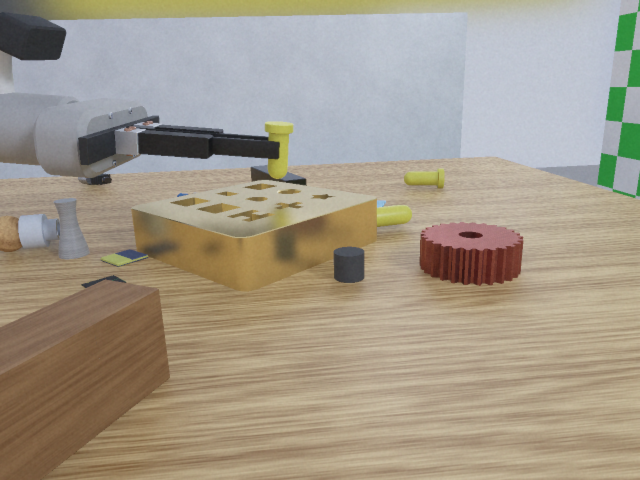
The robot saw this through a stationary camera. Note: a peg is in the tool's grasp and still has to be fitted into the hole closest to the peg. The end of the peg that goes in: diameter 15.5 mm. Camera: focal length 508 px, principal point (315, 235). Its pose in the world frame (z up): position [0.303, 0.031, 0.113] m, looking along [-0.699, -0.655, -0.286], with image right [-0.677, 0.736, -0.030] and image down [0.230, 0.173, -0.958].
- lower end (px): (277, 178)
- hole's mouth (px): (289, 191)
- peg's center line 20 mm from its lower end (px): (278, 152)
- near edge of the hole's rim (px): (289, 193)
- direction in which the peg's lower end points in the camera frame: [-0.06, 0.94, 0.34]
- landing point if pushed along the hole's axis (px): (278, 192)

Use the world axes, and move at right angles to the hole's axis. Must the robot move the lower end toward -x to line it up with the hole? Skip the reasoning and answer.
yes

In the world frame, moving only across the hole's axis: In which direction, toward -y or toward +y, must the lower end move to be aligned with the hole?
+y

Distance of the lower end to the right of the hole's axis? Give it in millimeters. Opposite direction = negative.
-9

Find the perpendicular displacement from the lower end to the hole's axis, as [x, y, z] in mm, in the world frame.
[-7.7, 4.9, 0.0]

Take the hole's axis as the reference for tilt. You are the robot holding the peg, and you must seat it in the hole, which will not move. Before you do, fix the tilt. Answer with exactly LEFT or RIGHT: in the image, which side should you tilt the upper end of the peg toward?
LEFT

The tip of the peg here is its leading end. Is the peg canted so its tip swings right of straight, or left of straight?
Left

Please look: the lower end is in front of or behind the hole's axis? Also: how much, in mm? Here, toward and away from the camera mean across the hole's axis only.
Unclear from this view: somewhere between 6 mm in front and 11 mm behind. I'd look again from closer, or from another side.

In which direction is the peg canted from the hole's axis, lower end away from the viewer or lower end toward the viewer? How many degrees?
4 degrees away

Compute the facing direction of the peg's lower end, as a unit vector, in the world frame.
[0.02, -0.11, -0.99]
